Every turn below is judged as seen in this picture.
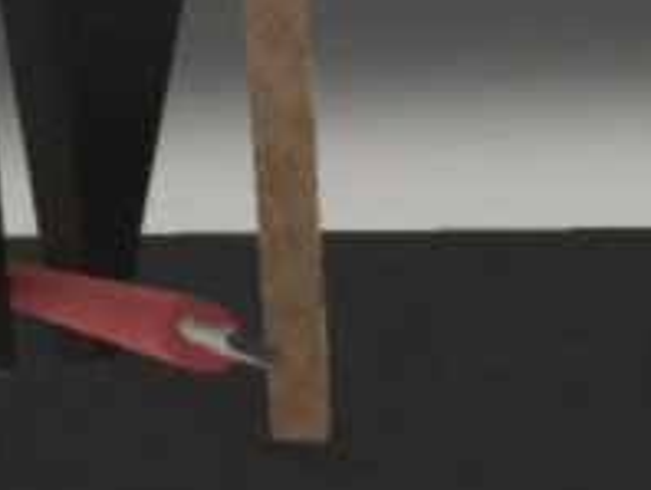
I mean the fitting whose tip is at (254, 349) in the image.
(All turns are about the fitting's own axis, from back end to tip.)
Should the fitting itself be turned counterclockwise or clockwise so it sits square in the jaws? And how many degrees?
Counterclockwise, 21°

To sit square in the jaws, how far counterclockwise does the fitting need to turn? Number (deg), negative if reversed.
+21
